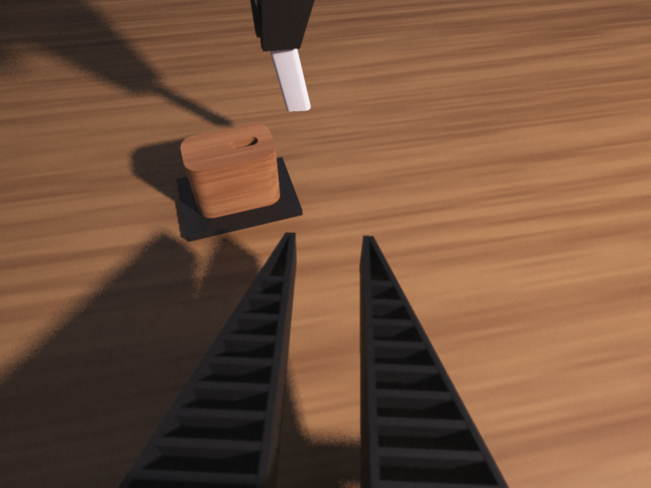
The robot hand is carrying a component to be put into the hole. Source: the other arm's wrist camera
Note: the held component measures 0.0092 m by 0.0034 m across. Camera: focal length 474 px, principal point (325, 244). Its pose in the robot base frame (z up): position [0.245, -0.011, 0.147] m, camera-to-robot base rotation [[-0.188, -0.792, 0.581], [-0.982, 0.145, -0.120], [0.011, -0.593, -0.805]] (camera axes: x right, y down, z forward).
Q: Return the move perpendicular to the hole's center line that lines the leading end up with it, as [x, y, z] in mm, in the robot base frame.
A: [-8.6, 21.9, 0.0]
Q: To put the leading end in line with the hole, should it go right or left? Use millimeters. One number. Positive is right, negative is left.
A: -21
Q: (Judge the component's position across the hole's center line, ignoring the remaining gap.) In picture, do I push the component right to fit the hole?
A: No
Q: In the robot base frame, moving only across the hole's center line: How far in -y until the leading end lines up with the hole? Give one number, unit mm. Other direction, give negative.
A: -22
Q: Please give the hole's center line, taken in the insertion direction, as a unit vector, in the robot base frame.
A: [0.00, 0.00, -1.00]
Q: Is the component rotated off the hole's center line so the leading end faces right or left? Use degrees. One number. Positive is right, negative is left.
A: 10
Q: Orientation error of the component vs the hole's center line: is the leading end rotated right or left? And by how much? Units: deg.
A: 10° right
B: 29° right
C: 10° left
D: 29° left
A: A
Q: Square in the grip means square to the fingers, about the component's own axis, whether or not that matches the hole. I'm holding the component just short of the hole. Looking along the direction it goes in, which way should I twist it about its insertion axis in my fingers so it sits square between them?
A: Counterclockwise
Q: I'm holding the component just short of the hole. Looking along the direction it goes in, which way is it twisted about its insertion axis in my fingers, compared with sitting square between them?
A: Clockwise
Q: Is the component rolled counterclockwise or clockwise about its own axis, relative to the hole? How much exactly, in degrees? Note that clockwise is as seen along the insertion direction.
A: 24° clockwise
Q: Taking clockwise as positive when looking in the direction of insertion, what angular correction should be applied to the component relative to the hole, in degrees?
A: -24°
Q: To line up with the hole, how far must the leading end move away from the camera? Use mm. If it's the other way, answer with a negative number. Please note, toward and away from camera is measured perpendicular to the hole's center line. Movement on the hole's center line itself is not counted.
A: -10
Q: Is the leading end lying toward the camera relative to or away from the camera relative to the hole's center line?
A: away
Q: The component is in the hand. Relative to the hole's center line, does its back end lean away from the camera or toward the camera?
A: toward
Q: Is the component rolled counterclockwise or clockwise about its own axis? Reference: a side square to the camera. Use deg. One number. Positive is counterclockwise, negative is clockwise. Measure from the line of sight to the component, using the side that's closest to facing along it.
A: -18
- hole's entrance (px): (243, 142)
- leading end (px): (298, 108)
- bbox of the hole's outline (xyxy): [229, 136, 258, 148]
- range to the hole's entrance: 18.0 cm
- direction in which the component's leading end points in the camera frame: [0.16, 0.54, 0.83]
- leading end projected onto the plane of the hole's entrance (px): (299, 120)
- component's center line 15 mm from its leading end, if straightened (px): (297, 73)
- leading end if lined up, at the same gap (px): (241, 130)
